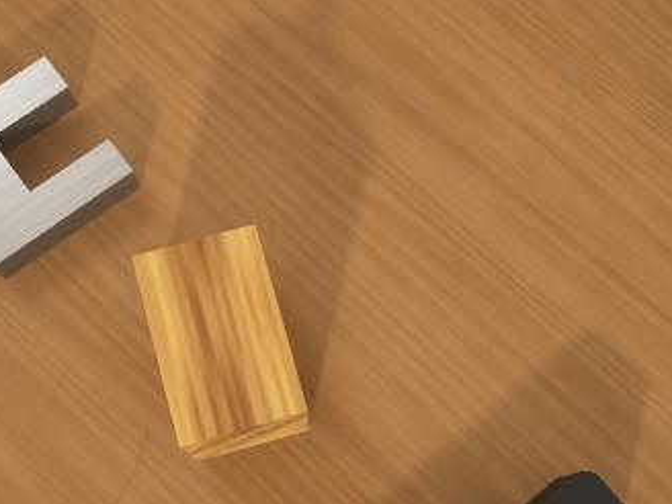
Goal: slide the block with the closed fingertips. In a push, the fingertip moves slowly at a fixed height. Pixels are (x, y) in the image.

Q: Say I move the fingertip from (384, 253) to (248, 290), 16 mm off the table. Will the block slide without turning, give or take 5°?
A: No
